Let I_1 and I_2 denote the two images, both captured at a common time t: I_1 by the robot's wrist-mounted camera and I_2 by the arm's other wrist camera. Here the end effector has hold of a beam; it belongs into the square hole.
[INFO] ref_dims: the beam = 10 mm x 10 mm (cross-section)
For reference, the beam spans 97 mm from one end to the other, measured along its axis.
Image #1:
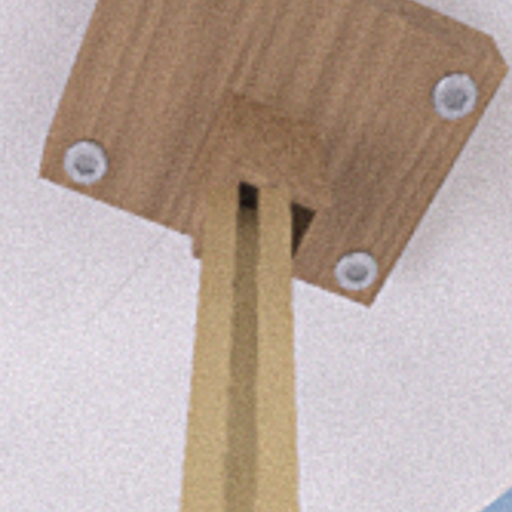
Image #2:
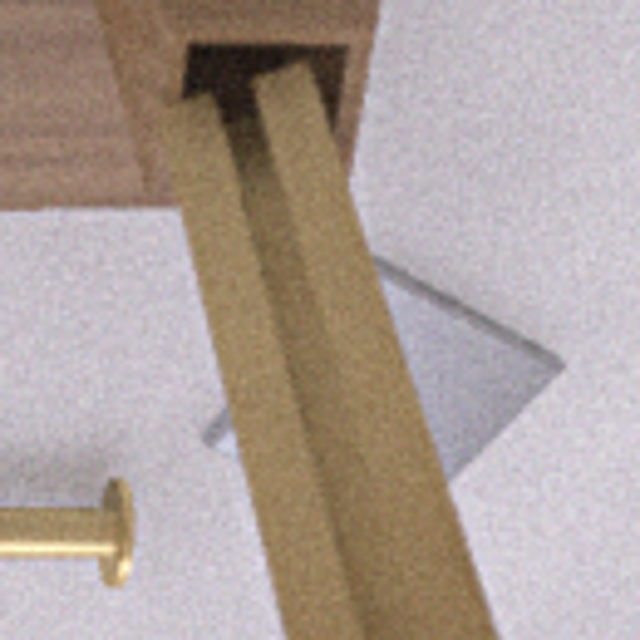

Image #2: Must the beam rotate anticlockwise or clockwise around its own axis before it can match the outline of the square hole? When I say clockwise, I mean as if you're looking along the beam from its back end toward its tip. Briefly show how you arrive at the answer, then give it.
Across its tip, its midline runs from (178, 167) to (326, 119)
Matched to the square hole, that would run from (175, 143) to (327, 143)
So it's rolled about 23° anticlockwise
Answer: Clockwise

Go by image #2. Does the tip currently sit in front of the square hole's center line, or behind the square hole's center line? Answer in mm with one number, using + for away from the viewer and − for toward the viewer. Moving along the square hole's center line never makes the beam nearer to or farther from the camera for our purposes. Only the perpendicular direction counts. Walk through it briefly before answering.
Image #2: tip at (252, 143), square hole at (259, 111)
Image #1: tip at (247, 225), square hole at (261, 232)
Let g be the gap along the axis, d the offset away from image #2's camera, and s the offset to the right in image #2
s ≈ -1.1 mm
In image #2 it looks 1.8 mm out along the axis: 0.59 g + 0.8 d + 0.01 s = 1.8
In image #1 it looks -1.7 mm across the axis (right is positive): -0.99 d - 0.14 s = -1.7
Solving: g = 0.5 mm, d = 1.9 mm
Answer: 1.9

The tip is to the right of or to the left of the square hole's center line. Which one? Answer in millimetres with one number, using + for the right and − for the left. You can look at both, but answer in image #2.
-1.1

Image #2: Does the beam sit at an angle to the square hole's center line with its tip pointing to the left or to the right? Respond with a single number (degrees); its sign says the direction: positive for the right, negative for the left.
2

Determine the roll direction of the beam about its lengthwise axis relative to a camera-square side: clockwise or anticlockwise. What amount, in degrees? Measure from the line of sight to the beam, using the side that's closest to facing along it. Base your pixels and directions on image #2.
3° anticlockwise

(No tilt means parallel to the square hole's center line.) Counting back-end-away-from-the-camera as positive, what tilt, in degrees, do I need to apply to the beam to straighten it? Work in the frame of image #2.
-3 degrees

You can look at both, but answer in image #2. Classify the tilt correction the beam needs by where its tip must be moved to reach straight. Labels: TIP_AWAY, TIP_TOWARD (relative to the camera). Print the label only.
TIP_AWAY
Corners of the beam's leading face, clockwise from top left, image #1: (207, 186), (289, 187), (285, 263), (206, 262)
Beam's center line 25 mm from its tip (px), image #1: (244, 322)
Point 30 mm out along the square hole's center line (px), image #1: (272, 358)
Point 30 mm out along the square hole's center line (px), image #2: (369, 423)
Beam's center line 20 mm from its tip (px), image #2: (314, 355)
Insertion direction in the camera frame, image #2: [-0.31, -0.63, 0.72]
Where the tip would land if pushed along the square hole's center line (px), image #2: (250, 138)
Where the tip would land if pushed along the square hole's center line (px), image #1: (246, 223)

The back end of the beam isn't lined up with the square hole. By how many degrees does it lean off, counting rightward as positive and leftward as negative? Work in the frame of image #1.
-2°

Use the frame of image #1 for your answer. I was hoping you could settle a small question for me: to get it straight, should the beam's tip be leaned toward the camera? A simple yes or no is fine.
Yes
